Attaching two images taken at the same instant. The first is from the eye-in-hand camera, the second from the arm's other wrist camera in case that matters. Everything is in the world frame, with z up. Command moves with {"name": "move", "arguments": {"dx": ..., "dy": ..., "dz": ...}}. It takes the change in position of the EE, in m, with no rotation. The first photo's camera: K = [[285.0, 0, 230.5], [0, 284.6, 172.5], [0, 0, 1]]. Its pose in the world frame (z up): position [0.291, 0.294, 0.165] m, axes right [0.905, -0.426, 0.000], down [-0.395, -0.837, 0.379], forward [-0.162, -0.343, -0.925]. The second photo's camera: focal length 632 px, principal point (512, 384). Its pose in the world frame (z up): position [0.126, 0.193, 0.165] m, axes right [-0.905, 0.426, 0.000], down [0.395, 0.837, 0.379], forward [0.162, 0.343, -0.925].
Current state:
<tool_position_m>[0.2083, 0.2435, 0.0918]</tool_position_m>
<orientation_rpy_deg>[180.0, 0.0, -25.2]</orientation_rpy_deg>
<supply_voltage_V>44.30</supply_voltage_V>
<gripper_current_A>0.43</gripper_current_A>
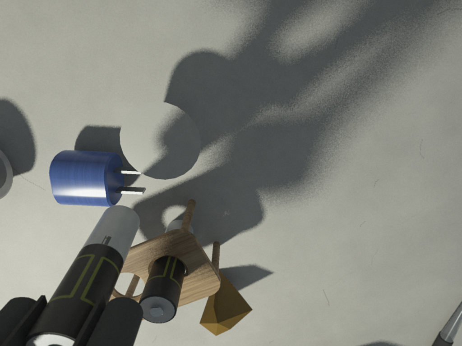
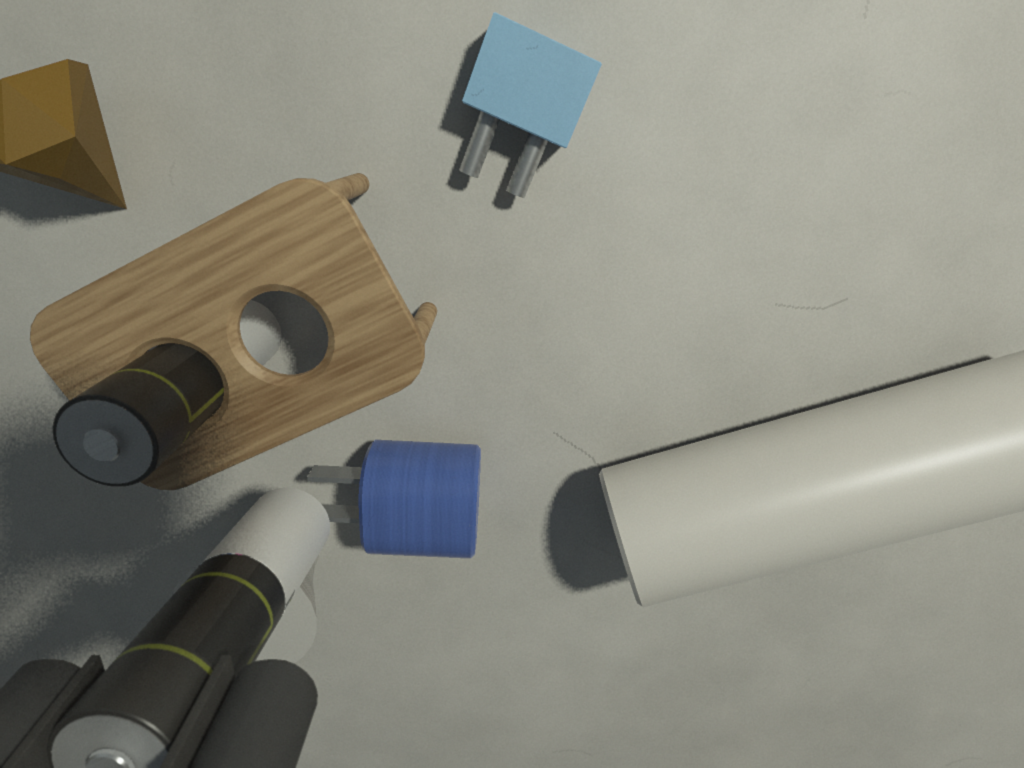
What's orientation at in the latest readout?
[180.0, 0.0, -25.2]
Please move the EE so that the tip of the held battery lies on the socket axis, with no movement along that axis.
{"name": "move", "arguments": {"dx": -0.0222, "dy": -0.0391, "dz": 0.0000}}
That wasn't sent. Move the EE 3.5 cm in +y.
{"name": "move", "arguments": {"dx": 0.0000, "dy": 0.0350, "dz": 0.0000}}
